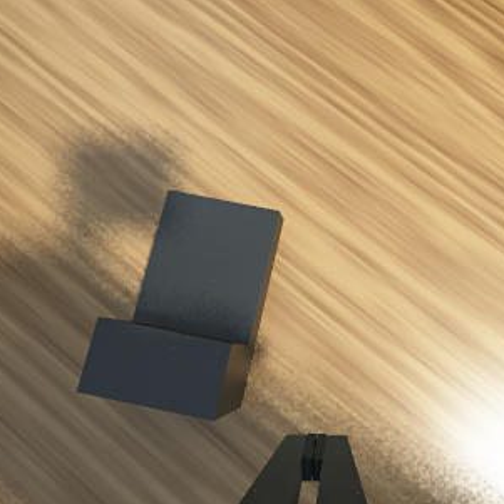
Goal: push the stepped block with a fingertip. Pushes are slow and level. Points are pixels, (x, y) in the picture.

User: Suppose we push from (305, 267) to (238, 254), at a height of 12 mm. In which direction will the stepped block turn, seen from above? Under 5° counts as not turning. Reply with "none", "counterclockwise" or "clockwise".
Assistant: counterclockwise
